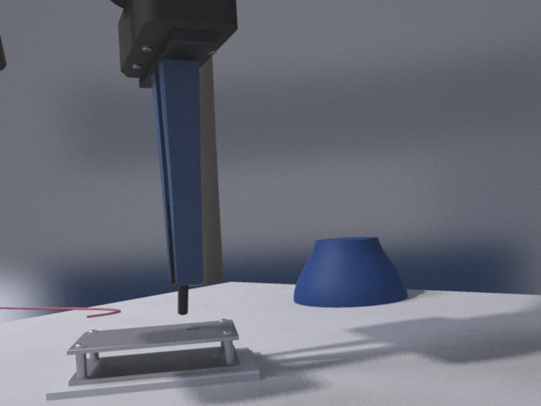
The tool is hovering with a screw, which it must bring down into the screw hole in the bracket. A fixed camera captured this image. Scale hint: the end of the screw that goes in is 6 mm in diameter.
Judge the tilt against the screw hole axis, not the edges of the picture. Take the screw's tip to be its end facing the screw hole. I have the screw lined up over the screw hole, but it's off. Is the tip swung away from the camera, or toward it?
Away from the camera.
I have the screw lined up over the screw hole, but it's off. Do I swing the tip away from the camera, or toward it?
Toward the camera.
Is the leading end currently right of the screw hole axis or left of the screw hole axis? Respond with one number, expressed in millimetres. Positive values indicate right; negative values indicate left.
-5.0
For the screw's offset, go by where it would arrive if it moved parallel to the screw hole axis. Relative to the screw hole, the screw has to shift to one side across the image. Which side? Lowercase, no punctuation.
right
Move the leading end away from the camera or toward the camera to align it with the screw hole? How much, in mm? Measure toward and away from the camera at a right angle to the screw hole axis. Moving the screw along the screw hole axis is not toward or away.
Hard to tell from this view: somewhere between 9.0 mm toward and 4.0 mm away. A closer look or another angle would help.
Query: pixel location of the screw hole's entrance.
(192, 328)
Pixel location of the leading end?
(182, 312)
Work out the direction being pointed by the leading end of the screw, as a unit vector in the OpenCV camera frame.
[-0.07, 0.94, 0.33]
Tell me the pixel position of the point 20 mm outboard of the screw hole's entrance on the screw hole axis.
(190, 292)
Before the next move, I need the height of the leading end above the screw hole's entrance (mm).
8.4 mm
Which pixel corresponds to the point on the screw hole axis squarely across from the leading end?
(192, 313)
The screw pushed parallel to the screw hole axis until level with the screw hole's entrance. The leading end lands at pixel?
(183, 327)
